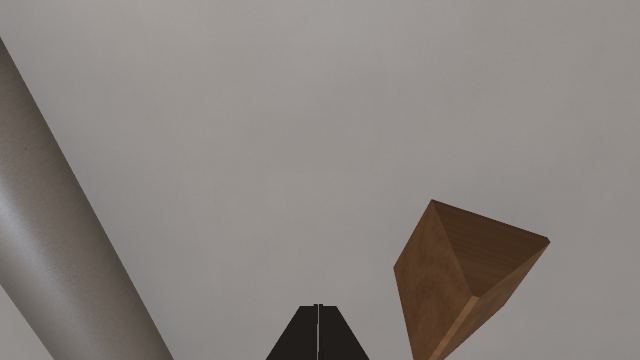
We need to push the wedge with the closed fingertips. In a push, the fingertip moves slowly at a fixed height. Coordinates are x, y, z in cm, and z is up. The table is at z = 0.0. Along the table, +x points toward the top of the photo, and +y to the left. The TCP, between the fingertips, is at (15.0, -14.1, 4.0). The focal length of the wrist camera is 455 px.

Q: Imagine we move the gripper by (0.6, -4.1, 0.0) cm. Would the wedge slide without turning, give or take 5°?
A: No.

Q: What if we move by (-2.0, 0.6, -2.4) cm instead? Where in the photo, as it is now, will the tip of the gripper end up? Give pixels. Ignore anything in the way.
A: (300, 312)
